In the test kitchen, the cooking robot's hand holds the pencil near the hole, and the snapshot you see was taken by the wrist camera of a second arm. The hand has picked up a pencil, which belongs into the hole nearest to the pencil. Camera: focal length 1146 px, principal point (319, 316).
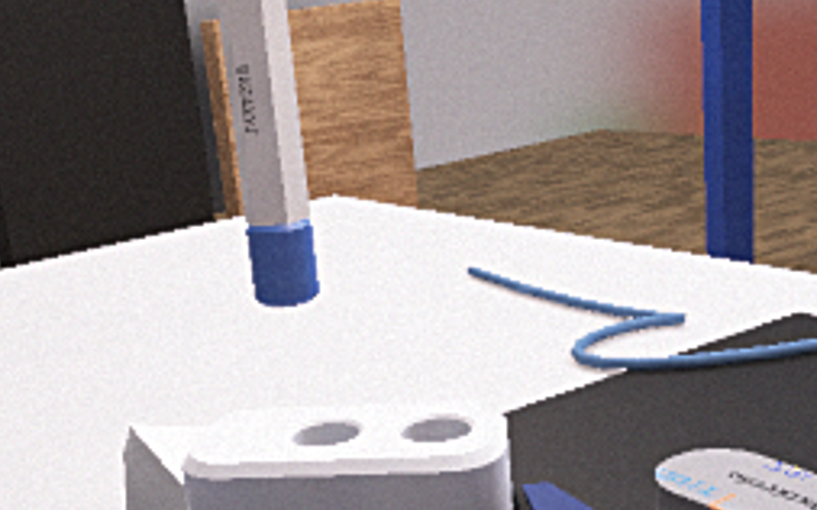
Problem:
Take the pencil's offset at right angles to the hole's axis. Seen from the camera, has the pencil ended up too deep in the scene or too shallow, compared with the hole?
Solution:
Too deep
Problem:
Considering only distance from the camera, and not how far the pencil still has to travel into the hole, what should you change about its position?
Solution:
Move it closer to the camera
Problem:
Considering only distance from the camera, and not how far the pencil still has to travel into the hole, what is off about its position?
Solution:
It is too far from the camera
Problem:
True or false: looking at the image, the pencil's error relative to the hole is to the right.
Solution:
False
